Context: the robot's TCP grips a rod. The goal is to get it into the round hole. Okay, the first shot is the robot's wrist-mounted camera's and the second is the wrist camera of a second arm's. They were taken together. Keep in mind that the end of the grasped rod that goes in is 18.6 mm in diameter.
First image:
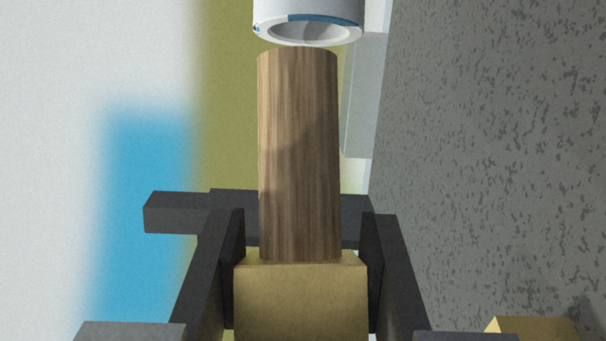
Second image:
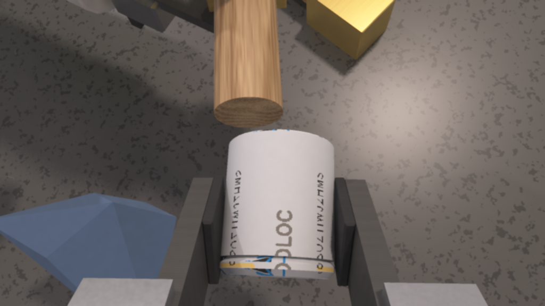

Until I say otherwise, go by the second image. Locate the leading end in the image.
(248, 113)
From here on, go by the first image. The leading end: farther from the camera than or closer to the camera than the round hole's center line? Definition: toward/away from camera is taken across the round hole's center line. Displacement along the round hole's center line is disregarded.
Closer
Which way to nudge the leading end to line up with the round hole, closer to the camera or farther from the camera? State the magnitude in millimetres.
Farther, 9.1 mm
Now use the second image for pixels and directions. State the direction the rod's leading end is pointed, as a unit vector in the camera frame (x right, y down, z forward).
[0.05, 0.94, -0.35]
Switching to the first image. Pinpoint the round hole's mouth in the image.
(308, 33)
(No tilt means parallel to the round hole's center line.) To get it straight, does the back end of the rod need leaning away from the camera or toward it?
Away from the camera
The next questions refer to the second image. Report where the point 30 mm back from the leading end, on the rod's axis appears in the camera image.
(245, 22)
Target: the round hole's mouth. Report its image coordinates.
(281, 147)
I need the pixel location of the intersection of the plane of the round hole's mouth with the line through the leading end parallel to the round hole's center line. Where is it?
(246, 143)
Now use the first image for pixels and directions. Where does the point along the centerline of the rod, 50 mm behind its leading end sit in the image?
(300, 277)
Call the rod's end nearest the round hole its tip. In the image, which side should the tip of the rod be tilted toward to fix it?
Right
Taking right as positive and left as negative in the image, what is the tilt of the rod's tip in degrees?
-3°
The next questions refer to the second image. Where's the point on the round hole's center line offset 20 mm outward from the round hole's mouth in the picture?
(283, 81)
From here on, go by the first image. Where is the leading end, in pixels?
(297, 59)
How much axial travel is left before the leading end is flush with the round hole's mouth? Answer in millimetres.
8.6 mm
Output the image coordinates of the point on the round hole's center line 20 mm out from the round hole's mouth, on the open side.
(306, 112)
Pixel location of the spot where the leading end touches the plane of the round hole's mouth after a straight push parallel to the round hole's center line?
(298, 22)
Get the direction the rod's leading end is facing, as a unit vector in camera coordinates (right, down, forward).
[-0.02, -1.00, 0.06]
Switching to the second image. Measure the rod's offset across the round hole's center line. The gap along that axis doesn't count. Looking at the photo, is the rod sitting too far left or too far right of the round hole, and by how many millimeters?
Too far left, 9.2 mm
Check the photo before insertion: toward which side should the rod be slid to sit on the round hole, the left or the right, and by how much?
The right, 9.2 mm
